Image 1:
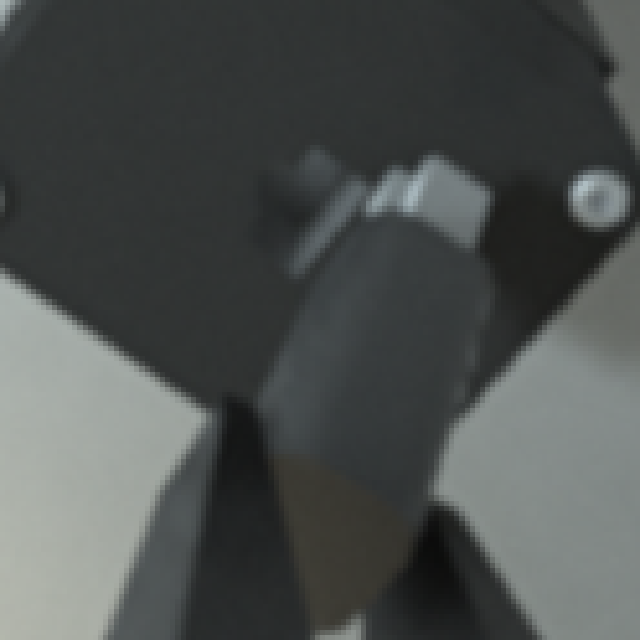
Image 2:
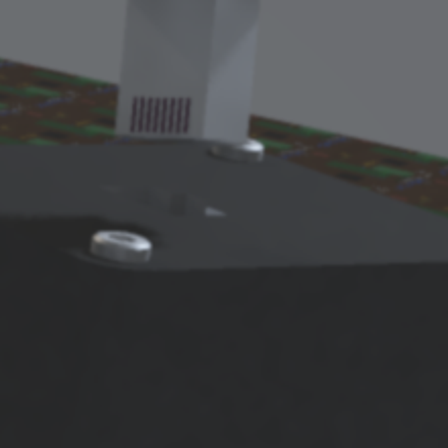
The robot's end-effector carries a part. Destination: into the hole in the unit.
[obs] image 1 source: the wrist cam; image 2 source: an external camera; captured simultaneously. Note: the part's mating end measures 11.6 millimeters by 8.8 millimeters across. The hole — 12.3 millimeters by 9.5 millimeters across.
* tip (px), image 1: (429, 216)
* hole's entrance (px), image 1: (305, 213)
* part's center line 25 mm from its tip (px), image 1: (379, 347)
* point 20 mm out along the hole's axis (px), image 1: (304, 289)
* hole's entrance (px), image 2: (162, 200)
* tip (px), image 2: (180, 141)
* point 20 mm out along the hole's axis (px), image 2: (194, 9)
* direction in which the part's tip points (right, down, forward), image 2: [-0.09, 0.99, 0.07]
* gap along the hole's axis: 8.6 mm
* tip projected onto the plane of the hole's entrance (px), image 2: (165, 225)
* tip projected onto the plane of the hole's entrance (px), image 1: (425, 186)
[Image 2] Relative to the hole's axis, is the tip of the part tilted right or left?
right
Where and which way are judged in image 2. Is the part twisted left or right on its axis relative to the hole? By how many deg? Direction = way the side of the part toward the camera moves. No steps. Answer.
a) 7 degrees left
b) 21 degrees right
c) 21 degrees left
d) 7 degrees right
d
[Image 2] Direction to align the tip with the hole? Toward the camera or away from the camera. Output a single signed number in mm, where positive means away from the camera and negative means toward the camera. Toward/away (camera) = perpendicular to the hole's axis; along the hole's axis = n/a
12.4
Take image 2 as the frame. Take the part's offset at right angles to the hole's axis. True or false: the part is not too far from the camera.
True
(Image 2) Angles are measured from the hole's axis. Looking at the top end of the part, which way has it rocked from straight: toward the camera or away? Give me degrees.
Away from the camera, 14°
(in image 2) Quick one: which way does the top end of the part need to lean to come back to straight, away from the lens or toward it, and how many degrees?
Toward the lens, 14°
